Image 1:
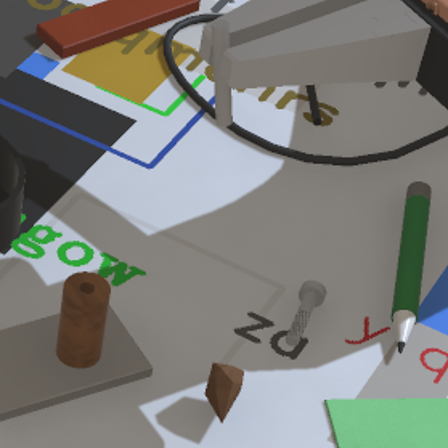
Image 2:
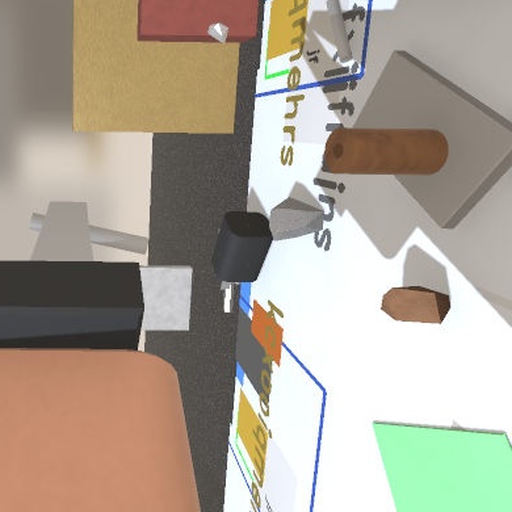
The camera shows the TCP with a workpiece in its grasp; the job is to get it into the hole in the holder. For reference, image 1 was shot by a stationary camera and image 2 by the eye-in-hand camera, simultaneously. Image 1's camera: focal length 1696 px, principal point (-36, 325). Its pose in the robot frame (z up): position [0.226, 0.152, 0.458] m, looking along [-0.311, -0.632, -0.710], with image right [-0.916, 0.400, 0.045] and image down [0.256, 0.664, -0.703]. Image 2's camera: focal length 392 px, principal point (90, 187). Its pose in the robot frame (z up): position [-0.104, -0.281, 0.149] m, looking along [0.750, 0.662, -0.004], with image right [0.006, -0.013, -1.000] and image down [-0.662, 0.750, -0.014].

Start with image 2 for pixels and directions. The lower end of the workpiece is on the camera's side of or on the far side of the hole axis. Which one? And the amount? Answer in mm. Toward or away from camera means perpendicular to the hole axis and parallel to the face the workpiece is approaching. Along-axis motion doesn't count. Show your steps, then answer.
Image 2: leading end at (145, 246), hole at (338, 150)
Image 1: leading end at (224, 122), hole at (87, 288)
Let g be the gap along the axis, d the offset away from image 2's camera, and s the offset downward in image 2
s ≈ 31.4 mm
In image 2 it looks 46.7 mm out along the axis: 0.84 g + 0.53 d - 0.06 s = 46.7
In image 1 it looks 56.7 mm out along the axis: 0.72 g - 0.66 d - 0.19 s = 56.7
Solving: g = 69.7 mm, d = -18.9 mm
Answer: Camera's side, 18.9 mm

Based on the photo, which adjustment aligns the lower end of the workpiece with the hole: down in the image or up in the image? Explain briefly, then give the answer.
Leading end at (145, 246), hole at (338, 150)
Gap along the axis ≈ 69.3 mm
Pushed straight in, it lands at (377, 249)
Its miss has a component of 97.2 px down in the image
Scale that way ≈ 3.09 px/mm
Offset = 97.2 / 3.09 = 31.5 mm
Answer: Up

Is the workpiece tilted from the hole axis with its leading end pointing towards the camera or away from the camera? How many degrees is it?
Away, 1°

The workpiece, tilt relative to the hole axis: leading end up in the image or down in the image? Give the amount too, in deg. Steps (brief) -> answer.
Leading end at (145, 246)
30 mm back along its center line: (47, 224)
If it were straight, that would be at (45, 244)
The difference has a component of 20.5 px up in the image
At about 3.37 px/mm, that's 20.5 / 3.37 = 6.1 mm
Its back end leans asin(6.1 / 30) = 12° that way, so its leading end points down in the image
Answer: Down, 12°

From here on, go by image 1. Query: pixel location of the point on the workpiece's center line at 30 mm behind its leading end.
(220, 37)

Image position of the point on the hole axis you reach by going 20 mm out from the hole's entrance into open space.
(92, 244)

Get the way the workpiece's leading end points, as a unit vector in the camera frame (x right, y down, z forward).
[0.13, 0.77, 0.63]

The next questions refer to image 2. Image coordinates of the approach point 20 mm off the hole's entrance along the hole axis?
(280, 150)

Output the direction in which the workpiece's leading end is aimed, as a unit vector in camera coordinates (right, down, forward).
[0.98, 0.22, 0.02]

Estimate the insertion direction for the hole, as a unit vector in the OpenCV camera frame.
[1.00, 0.01, 0.00]

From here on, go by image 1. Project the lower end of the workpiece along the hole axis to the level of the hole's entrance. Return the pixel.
(193, 282)

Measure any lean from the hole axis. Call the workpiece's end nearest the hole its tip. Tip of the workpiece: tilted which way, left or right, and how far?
11° to the right

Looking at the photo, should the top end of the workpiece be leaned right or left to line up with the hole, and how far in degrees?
Right, 11°
